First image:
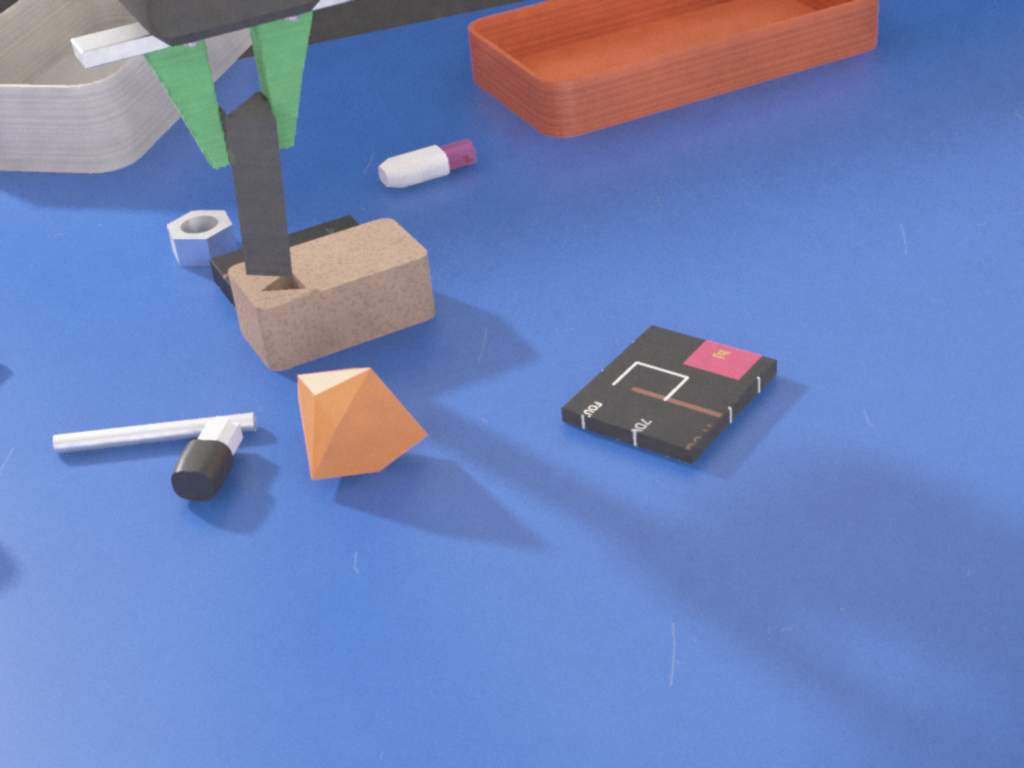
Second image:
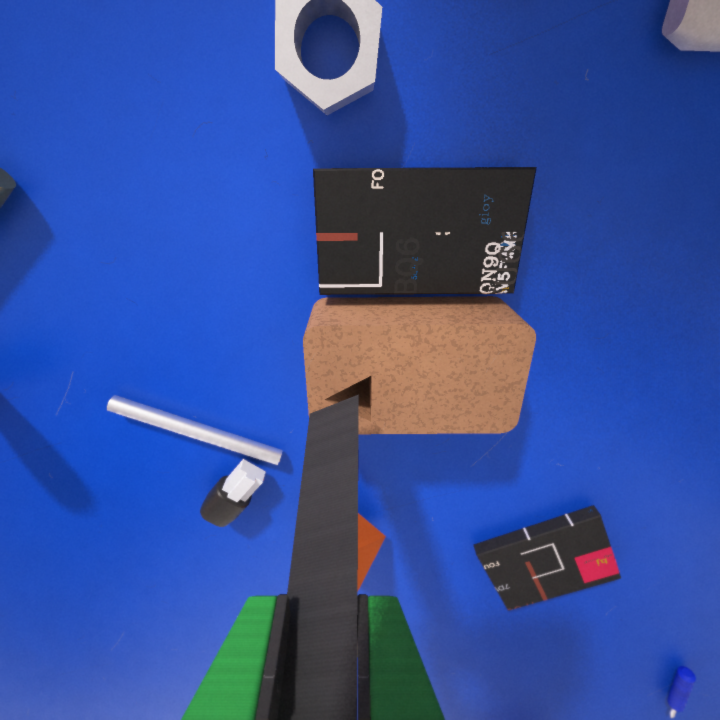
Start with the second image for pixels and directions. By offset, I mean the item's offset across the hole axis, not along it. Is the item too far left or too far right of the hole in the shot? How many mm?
Left, 4 mm
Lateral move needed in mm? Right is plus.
4 mm
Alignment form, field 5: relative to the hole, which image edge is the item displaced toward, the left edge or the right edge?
Left edge
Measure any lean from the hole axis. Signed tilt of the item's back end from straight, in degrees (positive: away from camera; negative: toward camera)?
+16°
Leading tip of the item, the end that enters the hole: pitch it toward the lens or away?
Away
